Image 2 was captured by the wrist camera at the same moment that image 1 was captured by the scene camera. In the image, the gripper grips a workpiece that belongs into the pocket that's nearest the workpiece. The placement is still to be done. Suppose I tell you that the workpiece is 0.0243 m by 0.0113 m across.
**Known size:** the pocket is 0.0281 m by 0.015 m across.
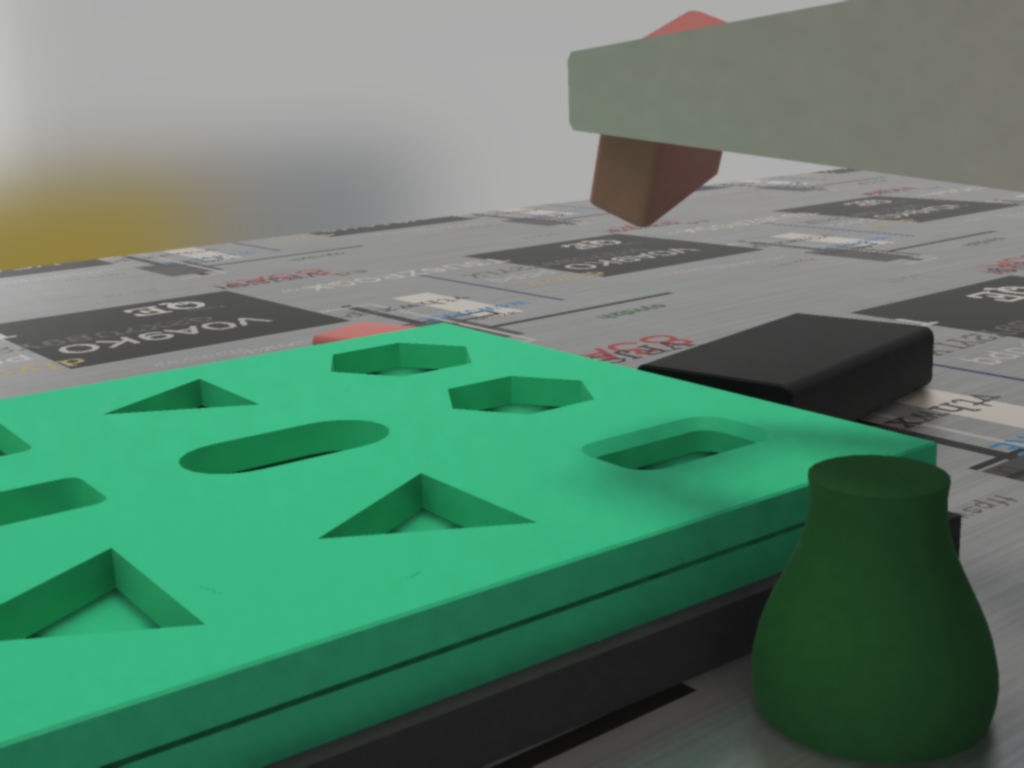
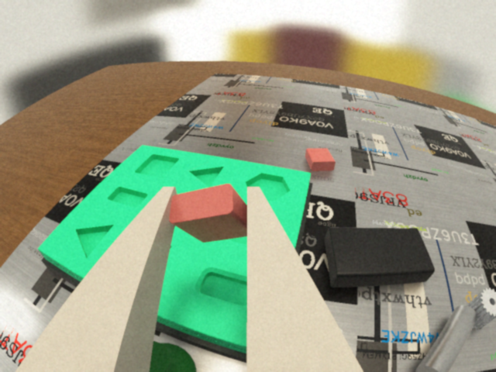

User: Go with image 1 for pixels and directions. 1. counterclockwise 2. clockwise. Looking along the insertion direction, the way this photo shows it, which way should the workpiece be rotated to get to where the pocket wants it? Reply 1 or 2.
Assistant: 2
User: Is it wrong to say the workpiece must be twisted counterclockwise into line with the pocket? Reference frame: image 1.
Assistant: Yes
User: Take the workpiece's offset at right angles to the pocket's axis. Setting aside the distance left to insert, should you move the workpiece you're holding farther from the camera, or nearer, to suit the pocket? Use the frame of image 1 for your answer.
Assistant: Nearer
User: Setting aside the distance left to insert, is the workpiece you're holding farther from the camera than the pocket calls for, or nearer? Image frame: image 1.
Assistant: Farther
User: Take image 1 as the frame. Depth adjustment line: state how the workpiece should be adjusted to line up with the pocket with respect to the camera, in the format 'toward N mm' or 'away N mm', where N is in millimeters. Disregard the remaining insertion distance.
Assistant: toward 4.7 mm
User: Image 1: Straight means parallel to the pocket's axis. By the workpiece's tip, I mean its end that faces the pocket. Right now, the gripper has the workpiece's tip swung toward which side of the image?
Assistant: Left
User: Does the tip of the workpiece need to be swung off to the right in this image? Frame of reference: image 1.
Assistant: Yes.
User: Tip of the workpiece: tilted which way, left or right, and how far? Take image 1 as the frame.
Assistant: 10° to the left
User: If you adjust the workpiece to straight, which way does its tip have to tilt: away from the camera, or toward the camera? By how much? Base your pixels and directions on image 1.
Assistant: Toward the camera, 27 degrees
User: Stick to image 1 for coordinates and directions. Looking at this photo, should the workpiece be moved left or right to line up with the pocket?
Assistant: It should be moved right.
